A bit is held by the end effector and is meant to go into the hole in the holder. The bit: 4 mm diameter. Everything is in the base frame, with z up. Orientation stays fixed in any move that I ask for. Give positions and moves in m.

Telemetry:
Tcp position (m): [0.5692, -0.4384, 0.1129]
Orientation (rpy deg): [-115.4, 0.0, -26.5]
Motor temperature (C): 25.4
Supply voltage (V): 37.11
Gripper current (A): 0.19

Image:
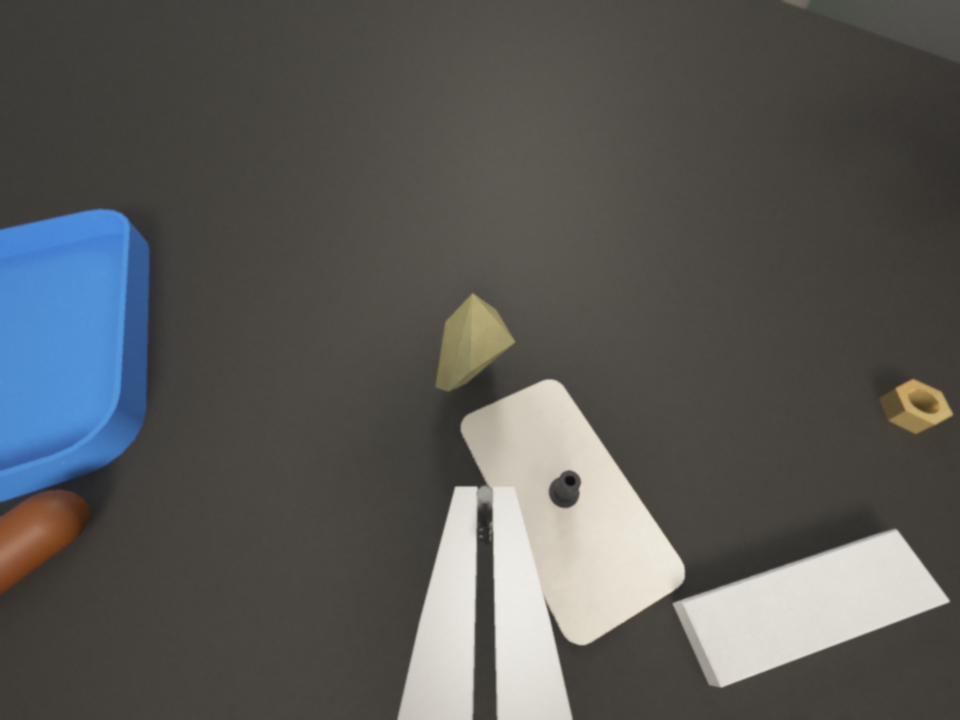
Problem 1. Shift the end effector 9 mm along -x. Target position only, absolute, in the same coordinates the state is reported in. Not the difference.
[0.5602, -0.4384, 0.1129]
